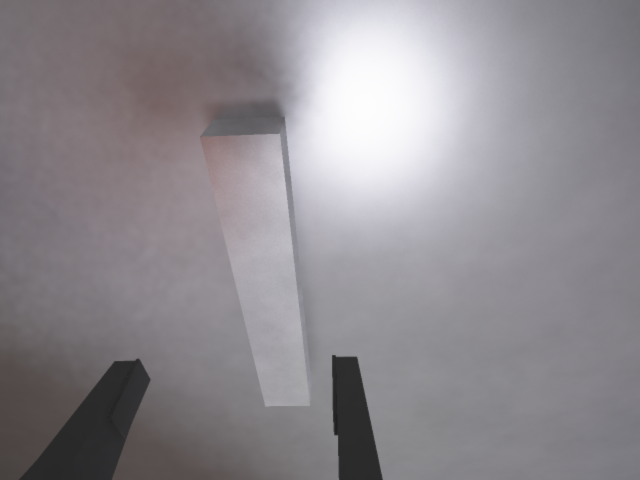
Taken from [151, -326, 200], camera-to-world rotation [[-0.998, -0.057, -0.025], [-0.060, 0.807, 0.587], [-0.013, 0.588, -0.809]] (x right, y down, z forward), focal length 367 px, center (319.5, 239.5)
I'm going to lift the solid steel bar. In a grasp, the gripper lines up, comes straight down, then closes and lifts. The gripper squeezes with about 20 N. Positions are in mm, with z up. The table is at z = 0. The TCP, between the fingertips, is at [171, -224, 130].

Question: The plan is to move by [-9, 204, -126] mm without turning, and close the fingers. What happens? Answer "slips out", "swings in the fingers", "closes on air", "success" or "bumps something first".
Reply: swings in the fingers

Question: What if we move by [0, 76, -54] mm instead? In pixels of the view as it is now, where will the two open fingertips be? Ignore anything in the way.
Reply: [213, 366] and [320, 364]

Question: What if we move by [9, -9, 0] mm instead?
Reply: [110, 350] and [305, 346]

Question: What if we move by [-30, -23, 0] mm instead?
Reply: [234, 325] and [446, 320]

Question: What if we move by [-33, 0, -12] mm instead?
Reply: [255, 342] and [428, 339]

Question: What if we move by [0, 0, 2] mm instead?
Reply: [143, 374] and [332, 370]

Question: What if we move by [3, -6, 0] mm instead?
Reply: [132, 356] and [325, 352]
